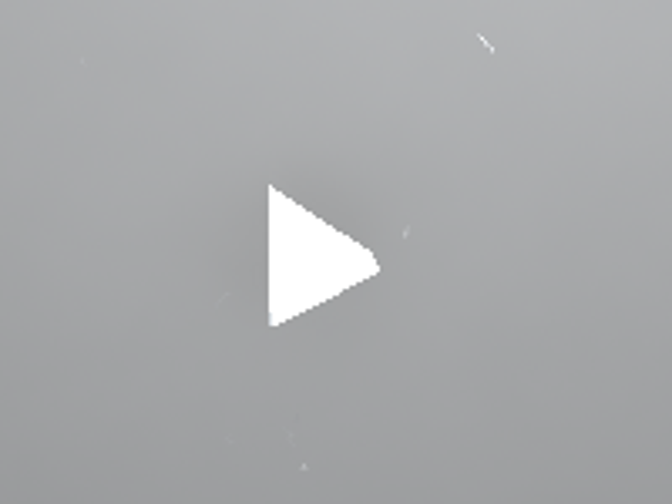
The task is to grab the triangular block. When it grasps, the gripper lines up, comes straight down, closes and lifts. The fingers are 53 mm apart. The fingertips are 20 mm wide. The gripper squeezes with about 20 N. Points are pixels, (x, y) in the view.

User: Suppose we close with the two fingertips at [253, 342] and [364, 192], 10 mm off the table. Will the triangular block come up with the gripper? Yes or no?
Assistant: Yes
